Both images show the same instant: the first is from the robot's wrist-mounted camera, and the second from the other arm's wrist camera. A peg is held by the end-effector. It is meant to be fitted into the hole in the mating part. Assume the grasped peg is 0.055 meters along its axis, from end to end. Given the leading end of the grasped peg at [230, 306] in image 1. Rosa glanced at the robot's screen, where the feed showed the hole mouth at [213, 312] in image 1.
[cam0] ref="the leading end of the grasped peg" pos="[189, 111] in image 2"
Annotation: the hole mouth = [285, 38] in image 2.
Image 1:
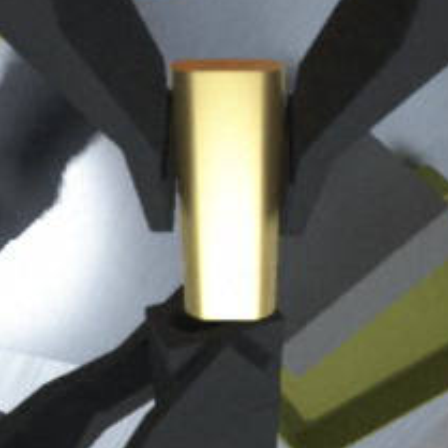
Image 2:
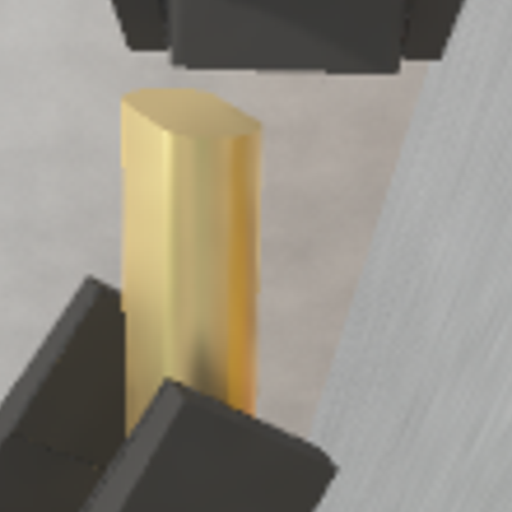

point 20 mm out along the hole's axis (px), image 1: [211, 244]
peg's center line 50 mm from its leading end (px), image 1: [228, 91]
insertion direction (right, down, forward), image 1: [0.00, 0.80, 0.59]
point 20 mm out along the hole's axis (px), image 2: [280, 230]
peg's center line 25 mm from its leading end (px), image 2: [189, 339]
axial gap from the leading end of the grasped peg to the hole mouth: 0.8 cm
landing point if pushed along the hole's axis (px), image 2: [190, 34]
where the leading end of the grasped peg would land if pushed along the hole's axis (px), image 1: [230, 332]
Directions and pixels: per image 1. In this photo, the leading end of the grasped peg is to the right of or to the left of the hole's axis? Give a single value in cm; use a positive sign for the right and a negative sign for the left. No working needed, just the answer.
+0.4
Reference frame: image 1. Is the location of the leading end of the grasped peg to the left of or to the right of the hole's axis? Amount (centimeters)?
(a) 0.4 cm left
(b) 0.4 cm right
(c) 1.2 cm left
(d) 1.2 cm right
b
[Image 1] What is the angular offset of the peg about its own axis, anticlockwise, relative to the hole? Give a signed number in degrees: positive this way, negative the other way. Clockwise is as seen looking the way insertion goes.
-25
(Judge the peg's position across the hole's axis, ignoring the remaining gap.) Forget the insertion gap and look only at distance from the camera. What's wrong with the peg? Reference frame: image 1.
Too close to the camera.
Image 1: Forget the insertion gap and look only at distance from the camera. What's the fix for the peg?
Move it away from the camera.
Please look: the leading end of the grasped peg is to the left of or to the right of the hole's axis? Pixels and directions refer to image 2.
left
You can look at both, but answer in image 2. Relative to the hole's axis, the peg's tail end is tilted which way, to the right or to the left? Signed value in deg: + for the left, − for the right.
0
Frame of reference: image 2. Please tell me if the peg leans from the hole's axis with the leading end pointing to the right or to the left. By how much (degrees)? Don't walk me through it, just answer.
0°
